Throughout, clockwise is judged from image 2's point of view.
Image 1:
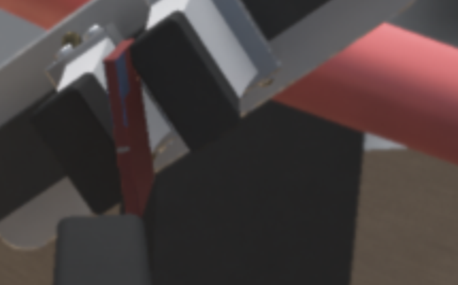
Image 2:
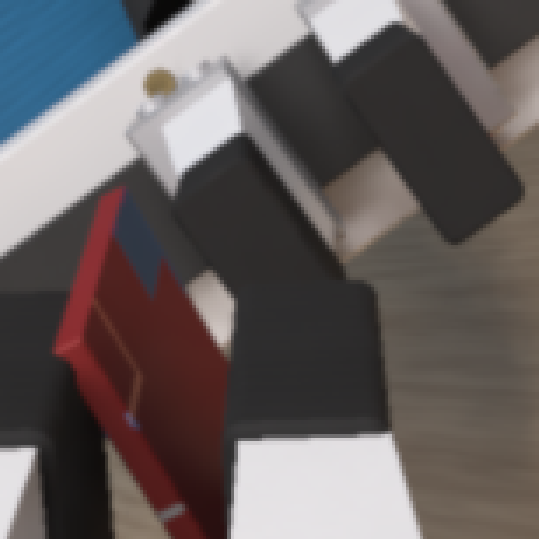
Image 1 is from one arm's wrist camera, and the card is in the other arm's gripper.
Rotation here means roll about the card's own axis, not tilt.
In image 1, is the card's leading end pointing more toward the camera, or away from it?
toward

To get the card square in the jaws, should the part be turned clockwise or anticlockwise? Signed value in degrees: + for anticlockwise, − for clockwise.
-26

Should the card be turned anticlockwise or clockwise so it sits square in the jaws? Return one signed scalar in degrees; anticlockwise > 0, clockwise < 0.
-26
